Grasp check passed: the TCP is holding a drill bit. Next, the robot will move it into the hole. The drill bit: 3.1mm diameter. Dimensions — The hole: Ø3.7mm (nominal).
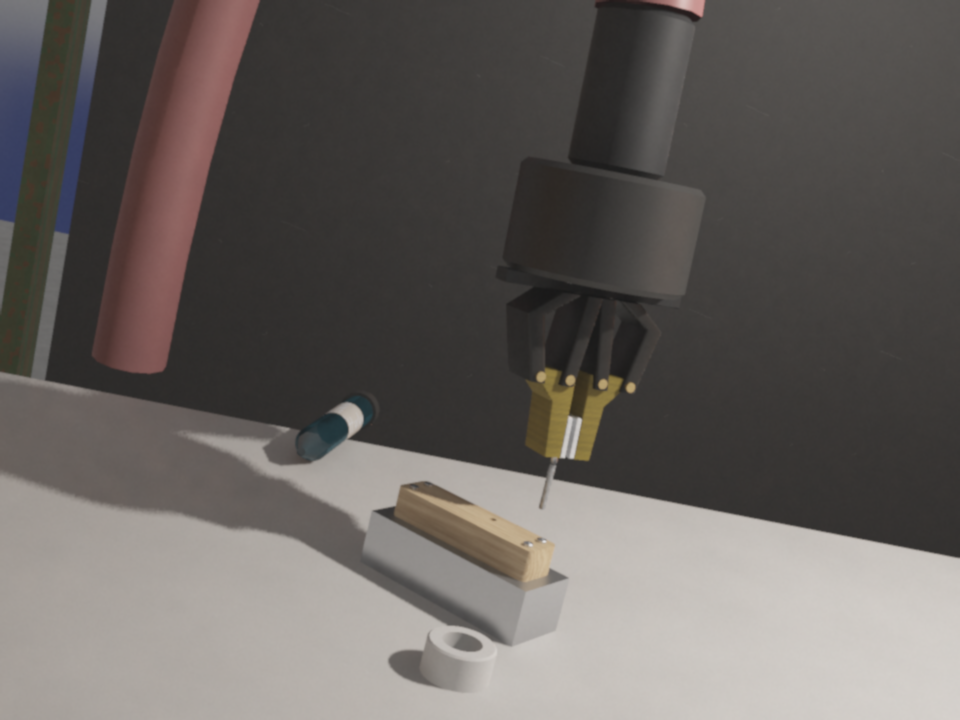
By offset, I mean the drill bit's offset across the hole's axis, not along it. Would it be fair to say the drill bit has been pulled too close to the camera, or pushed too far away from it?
pushed

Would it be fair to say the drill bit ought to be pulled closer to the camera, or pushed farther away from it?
pulled

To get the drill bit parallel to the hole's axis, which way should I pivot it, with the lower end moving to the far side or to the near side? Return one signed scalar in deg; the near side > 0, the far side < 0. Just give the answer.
0
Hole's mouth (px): [492, 519]
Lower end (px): [541, 508]
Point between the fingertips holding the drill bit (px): [556, 452]
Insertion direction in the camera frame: [-0.23, 0.95, 0.22]
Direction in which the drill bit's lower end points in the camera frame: [-0.23, 0.95, 0.22]
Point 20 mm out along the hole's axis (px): [502, 478]
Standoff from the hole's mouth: 4.8 mm
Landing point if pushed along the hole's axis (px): [539, 518]
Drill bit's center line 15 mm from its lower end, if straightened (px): [549, 479]
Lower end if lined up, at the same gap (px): [495, 509]
